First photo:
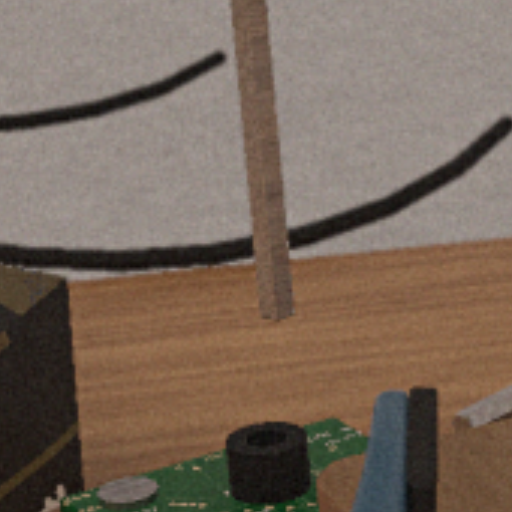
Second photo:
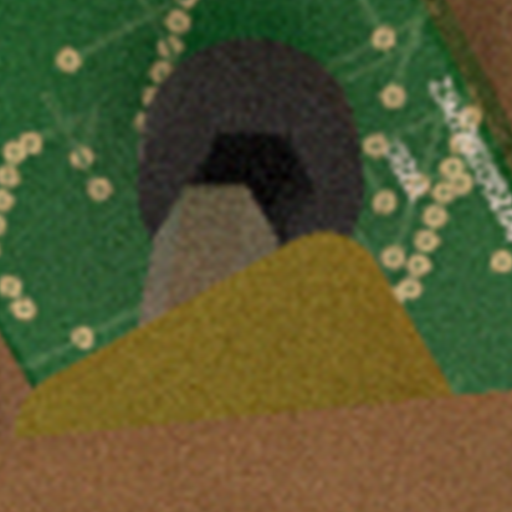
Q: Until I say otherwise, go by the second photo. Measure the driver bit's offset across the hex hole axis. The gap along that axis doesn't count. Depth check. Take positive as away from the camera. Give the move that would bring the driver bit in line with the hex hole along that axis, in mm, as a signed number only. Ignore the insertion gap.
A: +2.9

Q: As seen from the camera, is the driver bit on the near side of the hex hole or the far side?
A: near

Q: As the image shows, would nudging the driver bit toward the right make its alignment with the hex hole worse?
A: No

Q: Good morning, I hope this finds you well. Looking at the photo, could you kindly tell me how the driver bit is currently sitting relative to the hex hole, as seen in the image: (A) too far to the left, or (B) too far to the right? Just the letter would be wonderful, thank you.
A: A

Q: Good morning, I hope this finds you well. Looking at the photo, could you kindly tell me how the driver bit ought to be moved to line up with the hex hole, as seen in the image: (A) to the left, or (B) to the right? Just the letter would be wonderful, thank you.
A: B
